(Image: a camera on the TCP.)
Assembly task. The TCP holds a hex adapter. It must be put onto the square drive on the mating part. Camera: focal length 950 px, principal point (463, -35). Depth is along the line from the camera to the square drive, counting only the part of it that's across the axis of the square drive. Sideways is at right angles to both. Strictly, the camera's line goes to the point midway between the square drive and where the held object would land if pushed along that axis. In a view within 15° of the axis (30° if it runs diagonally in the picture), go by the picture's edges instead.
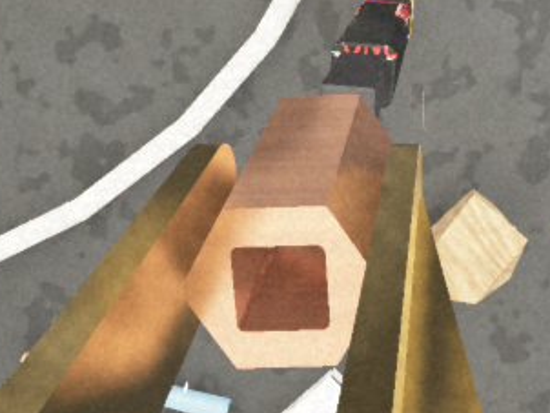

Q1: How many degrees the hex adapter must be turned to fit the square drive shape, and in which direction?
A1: 7° clockwise

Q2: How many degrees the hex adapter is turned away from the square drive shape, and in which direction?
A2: 7° counterclockwise

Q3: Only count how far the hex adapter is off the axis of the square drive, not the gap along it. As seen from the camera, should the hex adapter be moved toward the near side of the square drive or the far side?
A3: far

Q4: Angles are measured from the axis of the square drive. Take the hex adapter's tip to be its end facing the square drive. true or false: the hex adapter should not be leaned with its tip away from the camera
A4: false

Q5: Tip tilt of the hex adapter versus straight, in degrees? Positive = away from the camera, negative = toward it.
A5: -6°

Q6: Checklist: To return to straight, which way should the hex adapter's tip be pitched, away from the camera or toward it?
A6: The tip should be pitched 6° away from the camera.
